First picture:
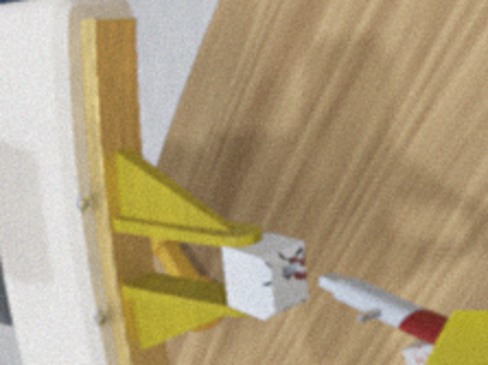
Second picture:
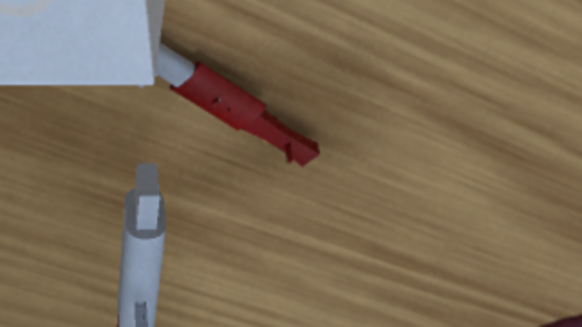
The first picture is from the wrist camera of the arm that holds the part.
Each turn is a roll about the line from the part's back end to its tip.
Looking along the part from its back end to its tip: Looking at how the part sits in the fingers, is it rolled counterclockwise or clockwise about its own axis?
clockwise
